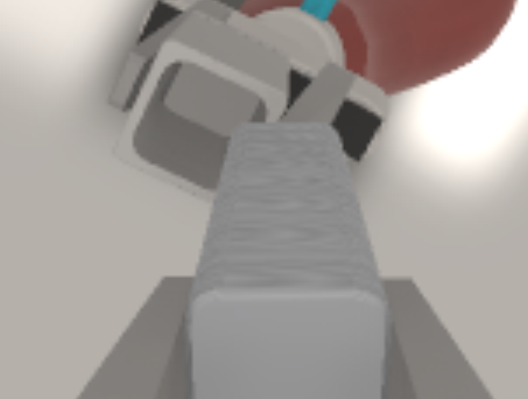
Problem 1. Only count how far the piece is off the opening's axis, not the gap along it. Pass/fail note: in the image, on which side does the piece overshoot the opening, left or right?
Right
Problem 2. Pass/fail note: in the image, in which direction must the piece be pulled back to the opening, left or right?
Left
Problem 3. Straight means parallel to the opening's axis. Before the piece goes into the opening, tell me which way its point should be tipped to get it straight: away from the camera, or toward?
Toward
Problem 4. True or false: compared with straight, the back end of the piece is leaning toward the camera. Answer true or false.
true
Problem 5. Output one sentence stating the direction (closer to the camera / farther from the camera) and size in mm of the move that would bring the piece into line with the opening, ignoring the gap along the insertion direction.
Move it 8.3 mm closer to the camera.
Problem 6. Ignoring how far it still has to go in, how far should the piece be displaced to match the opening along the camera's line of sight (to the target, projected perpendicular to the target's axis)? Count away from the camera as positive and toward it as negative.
-8.3 mm
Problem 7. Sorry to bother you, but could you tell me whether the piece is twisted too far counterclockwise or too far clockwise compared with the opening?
Counterclockwise
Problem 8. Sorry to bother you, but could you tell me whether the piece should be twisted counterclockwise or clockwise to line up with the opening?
Clockwise
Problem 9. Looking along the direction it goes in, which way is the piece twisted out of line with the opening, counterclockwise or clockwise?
It's twisted 26.5° counterclockwise out of line.
